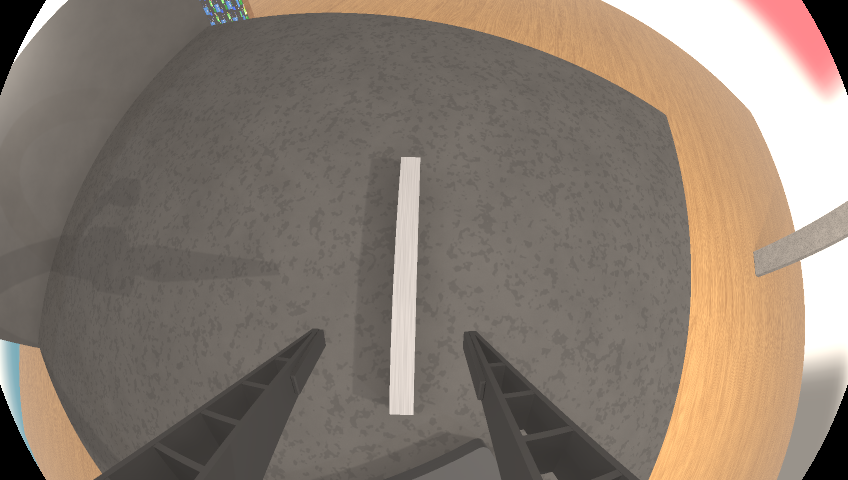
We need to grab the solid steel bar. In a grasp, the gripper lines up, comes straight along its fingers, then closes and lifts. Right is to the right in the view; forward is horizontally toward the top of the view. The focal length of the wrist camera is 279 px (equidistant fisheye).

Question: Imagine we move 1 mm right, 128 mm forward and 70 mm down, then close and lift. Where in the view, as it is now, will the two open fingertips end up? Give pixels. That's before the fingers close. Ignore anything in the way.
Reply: [370, 171] and [443, 171]

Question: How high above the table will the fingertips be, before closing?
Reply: 21 mm

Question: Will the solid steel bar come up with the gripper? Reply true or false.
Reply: false

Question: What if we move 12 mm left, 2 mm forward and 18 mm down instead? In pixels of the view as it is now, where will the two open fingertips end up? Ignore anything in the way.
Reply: [314, 331] and [432, 335]

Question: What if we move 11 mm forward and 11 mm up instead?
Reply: [317, 308] and [467, 310]

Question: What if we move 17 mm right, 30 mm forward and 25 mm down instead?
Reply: [373, 281] and [484, 280]

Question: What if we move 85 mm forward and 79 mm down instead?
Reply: [366, 224] and [442, 224]

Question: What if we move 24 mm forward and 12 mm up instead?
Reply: [319, 277] and [466, 278]

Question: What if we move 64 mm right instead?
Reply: [475, 340] and [591, 328]

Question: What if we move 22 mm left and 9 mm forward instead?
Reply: [281, 313] and [410, 319]

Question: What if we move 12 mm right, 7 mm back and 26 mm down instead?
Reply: [362, 352] and [477, 351]
